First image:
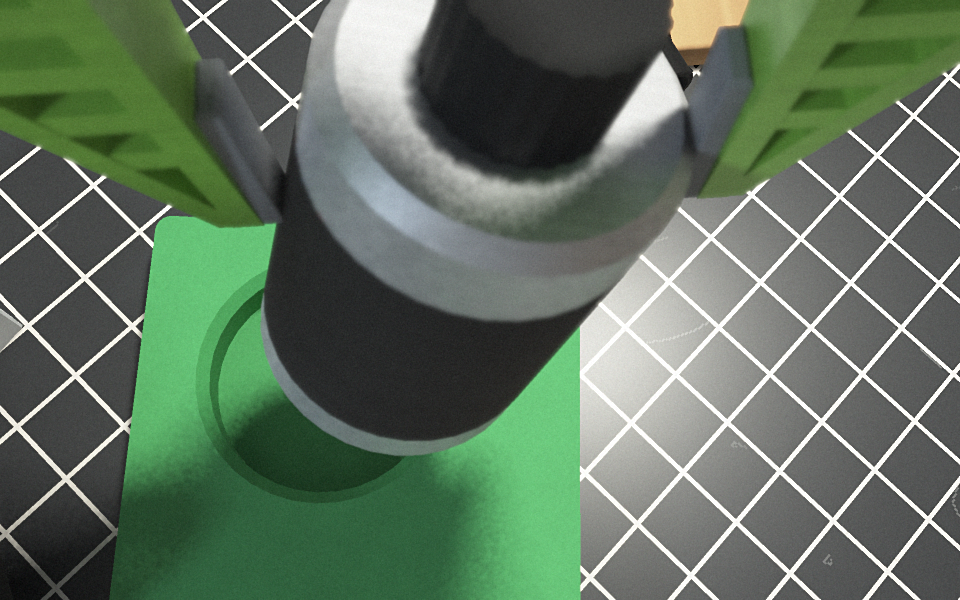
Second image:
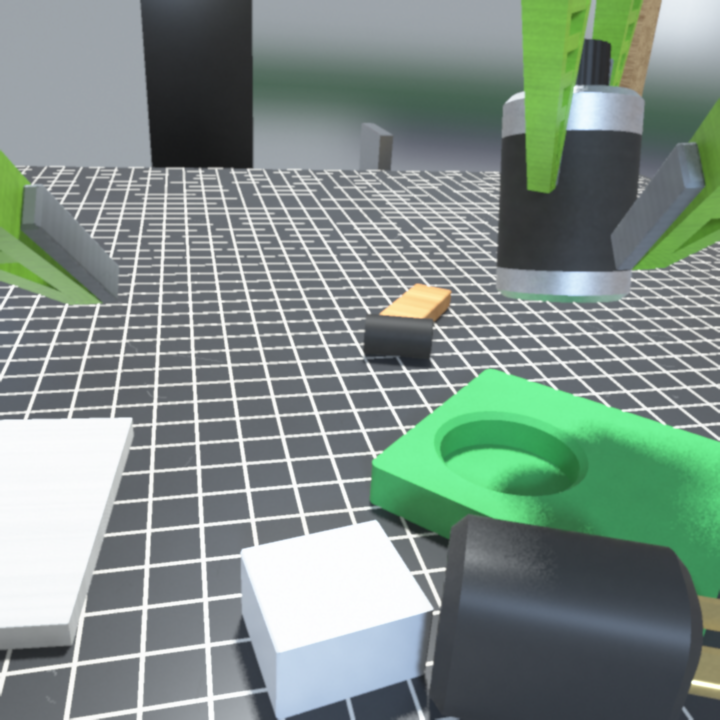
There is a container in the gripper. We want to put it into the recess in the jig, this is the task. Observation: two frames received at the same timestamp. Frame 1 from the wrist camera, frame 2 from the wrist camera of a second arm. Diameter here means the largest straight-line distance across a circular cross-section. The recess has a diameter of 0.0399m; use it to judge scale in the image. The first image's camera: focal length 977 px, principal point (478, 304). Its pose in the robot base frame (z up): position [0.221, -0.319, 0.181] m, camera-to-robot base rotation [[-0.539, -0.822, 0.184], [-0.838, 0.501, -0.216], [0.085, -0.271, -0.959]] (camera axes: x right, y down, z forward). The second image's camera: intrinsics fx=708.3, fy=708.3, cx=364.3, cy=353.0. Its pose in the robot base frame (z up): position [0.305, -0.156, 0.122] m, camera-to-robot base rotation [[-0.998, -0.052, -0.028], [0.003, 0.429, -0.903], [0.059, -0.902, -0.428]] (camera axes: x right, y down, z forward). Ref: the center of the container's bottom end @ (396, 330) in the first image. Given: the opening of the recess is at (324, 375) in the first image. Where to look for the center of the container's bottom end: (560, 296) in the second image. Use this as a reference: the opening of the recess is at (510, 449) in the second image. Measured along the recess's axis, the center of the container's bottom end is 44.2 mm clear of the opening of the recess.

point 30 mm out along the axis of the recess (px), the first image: (310, 333)
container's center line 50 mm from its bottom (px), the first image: (511, 95)
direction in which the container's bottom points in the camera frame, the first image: [-0.27, 0.43, 0.86]
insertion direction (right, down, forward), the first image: [-0.08, 0.27, 0.96]
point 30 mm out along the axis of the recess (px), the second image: (526, 355)
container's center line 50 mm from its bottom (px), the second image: (572, 103)
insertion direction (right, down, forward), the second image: [-0.06, 0.90, 0.43]
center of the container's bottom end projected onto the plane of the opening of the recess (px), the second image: (534, 434)
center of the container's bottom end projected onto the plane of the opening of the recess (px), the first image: (394, 392)
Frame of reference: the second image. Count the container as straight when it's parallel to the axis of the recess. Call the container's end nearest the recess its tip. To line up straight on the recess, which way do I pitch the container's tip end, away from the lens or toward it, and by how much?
Away from the lens, 14°
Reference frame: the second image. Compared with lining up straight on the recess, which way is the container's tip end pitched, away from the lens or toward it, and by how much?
Toward the lens, 14°
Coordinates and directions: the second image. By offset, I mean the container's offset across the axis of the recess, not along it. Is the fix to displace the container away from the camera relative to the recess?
No
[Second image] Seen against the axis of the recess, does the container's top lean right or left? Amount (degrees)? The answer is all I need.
left, 7 degrees
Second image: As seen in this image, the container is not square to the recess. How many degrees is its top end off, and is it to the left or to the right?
7 degrees, to the left
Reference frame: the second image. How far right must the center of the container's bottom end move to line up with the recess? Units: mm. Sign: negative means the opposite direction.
-6
